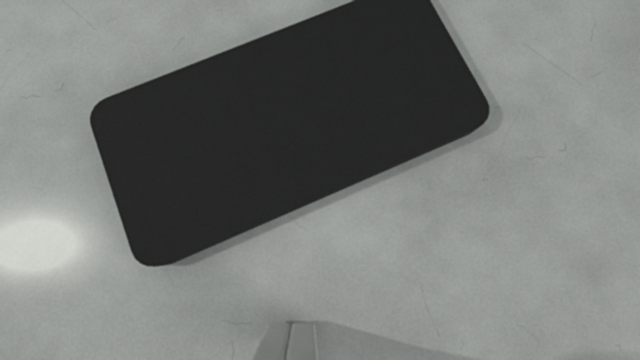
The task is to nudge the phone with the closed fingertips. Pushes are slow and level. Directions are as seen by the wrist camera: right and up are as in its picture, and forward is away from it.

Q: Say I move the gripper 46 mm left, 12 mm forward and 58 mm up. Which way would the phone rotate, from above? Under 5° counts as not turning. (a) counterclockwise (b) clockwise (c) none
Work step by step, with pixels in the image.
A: The push goes from (291, 338) to (168, 166).
In the image, it goes mostly up.
The center of mass is at (290, 116).
The push's line passes left of the center of mass.
Pushing up, left of the center of mass, turns it clockwise.
Answer: b
